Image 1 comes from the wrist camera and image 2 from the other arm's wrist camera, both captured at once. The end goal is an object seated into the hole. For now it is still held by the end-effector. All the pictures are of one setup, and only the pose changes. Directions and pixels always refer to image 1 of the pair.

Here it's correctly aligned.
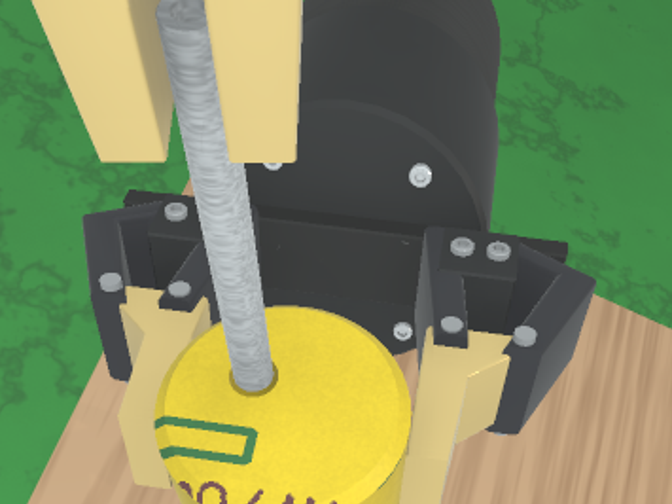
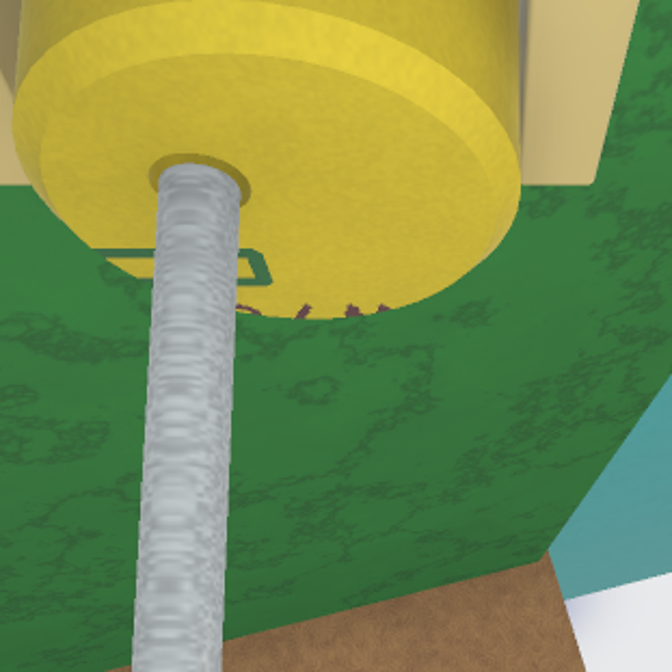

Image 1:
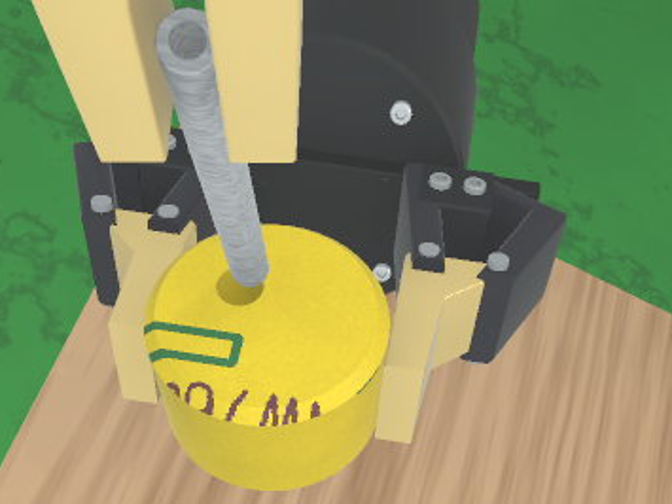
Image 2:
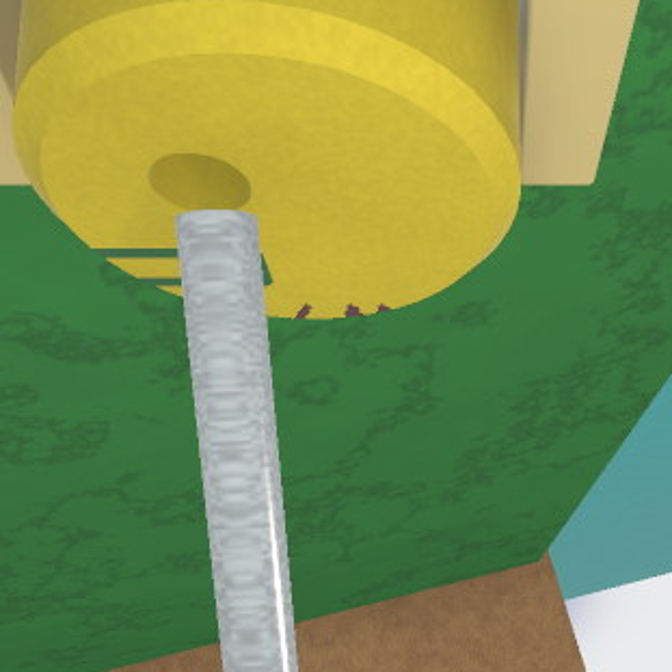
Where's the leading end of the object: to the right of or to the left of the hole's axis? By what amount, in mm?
Right, 2.2 mm

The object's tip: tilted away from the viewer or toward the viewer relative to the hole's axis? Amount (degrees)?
Away, 21°

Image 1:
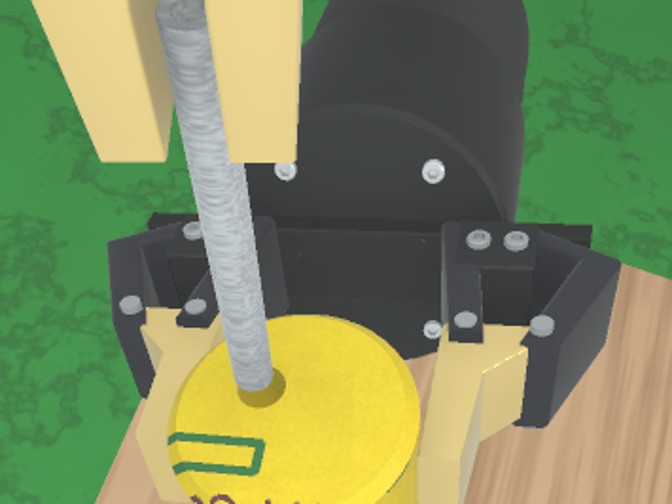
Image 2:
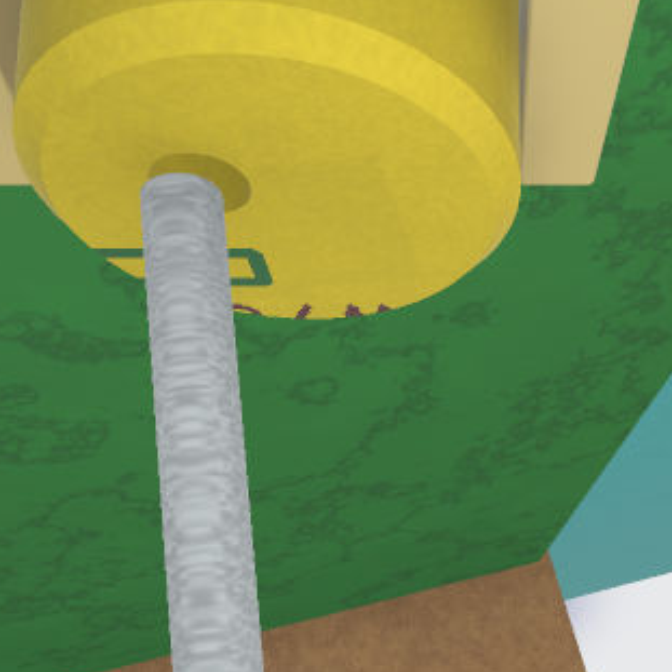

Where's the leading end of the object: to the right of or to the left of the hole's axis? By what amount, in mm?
Left, 0.6 mm

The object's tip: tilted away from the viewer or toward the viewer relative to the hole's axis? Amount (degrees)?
Away, 3°

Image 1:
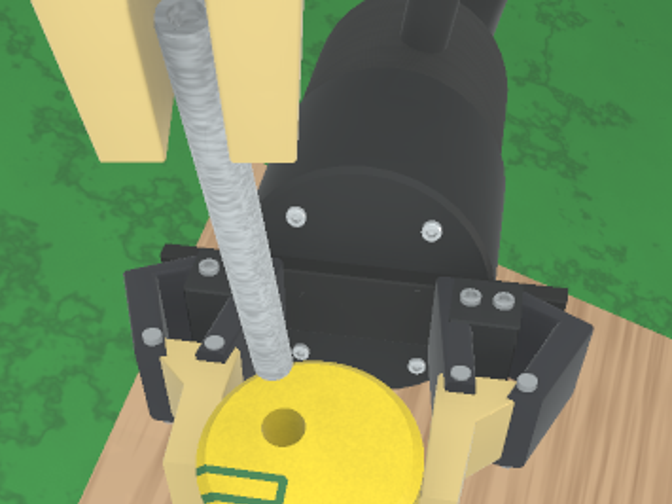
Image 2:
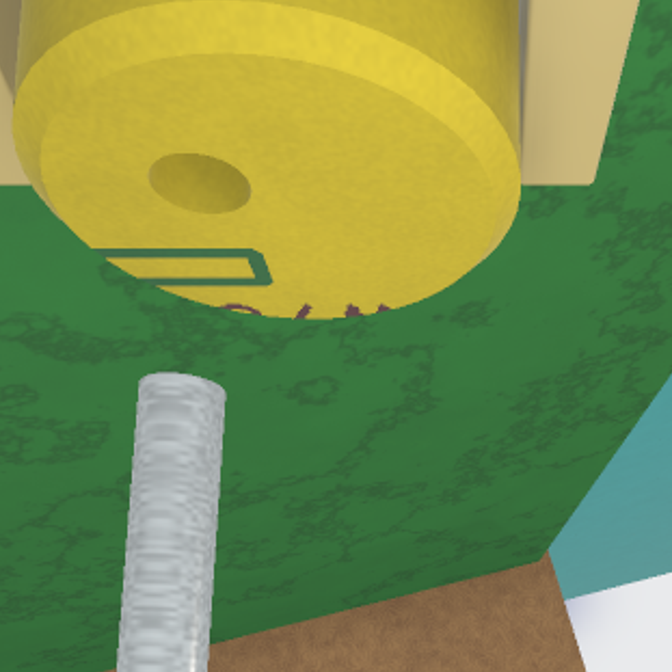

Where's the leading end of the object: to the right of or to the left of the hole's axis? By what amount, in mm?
Right, 0.3 mm

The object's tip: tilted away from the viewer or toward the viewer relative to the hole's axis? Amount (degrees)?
Away, 1°
